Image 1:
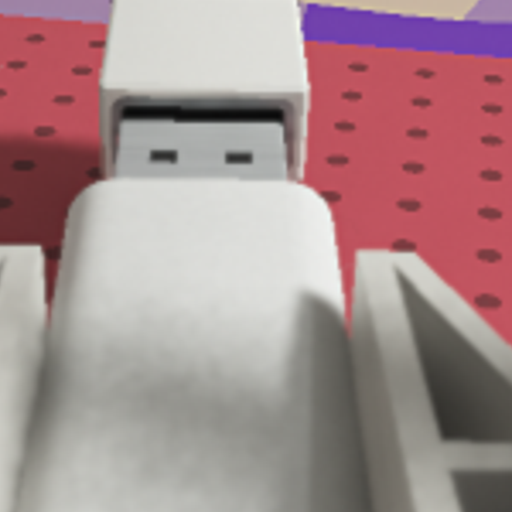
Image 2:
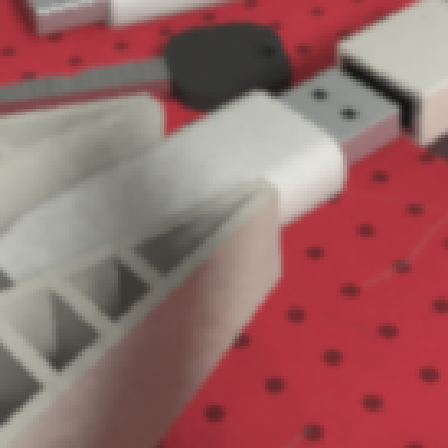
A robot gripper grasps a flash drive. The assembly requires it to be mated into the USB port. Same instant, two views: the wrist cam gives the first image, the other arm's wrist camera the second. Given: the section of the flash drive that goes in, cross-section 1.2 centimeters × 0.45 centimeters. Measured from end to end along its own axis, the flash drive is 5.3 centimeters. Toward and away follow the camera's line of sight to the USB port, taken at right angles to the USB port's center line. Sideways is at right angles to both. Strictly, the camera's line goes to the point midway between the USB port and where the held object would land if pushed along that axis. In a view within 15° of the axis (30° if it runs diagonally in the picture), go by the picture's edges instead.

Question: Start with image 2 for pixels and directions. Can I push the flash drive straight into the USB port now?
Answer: Yes. It's lined up and straight, so slide it straight in.
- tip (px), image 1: [200, 148]
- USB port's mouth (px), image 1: [203, 136]
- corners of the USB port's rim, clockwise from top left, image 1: [120, 105], [286, 108], [282, 166], [122, 163]
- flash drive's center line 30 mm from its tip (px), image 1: [197, 395]
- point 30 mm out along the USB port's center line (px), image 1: [200, 374]
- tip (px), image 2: [366, 101]
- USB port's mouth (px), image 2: [377, 95]
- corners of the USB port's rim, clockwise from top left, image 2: [344, 59], [413, 101], [412, 132], [343, 90]
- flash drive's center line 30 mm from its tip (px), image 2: [182, 204]
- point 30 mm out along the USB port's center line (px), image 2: [196, 197]
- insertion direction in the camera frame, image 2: [0.76, -0.31, 0.58]
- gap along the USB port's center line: 1.9 mm
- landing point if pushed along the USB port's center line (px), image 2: [376, 95]
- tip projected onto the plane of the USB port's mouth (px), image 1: [201, 136]
